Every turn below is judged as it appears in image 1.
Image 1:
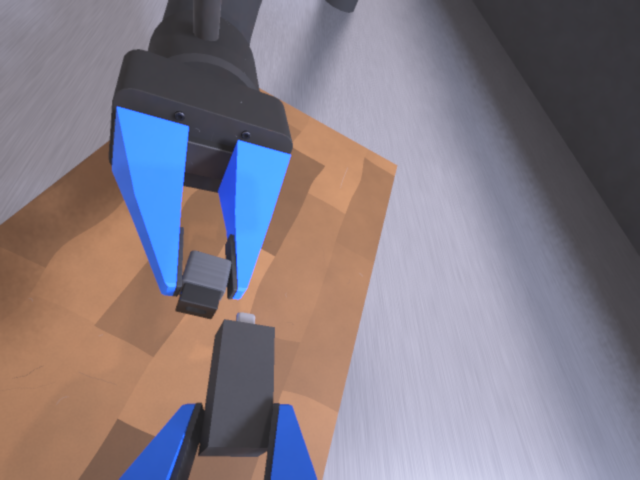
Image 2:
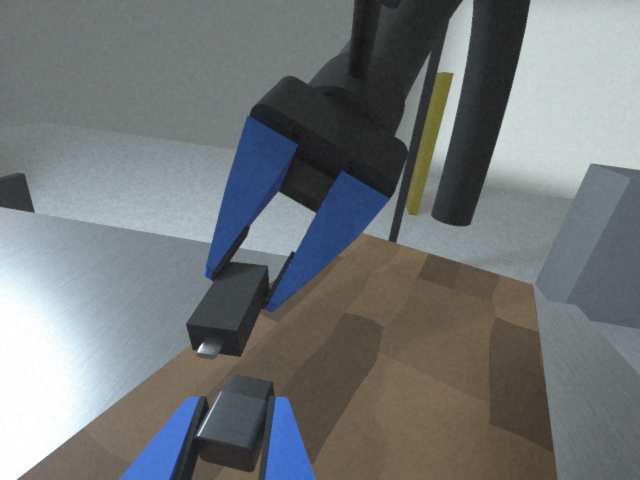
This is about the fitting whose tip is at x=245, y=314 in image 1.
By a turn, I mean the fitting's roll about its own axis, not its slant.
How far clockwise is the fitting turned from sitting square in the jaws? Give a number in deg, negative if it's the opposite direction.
26

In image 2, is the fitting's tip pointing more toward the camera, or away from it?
toward
